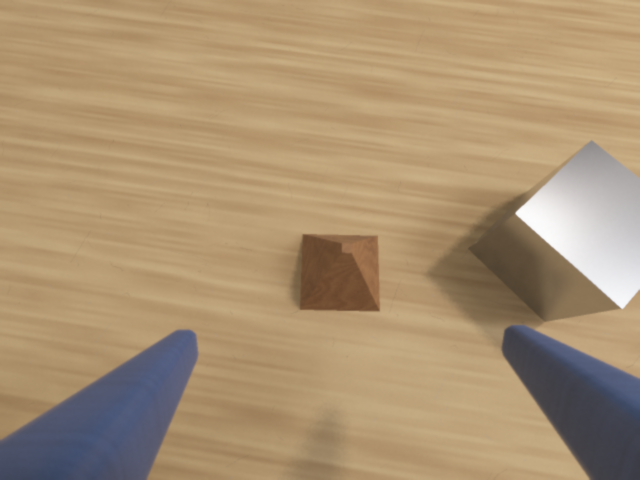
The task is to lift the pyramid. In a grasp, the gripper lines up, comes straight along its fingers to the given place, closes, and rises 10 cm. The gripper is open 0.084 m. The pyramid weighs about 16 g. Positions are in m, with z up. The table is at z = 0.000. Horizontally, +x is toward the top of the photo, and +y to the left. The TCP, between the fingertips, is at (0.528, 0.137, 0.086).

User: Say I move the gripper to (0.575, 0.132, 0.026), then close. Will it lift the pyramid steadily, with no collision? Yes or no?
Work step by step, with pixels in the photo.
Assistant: Open fingertips: (256, 244) and (437, 242)
Their height above the table: 0.026 m
Way in: clear.
The fingers overlap it by 0.020 m from their tips.
Width at the pads: 0.020 m
Once gripped, the pads press on it about 25° from head-on.
Weight: about 16 g
Center of mass: (341, 266)
The pads can hold that.
Answer: Yes
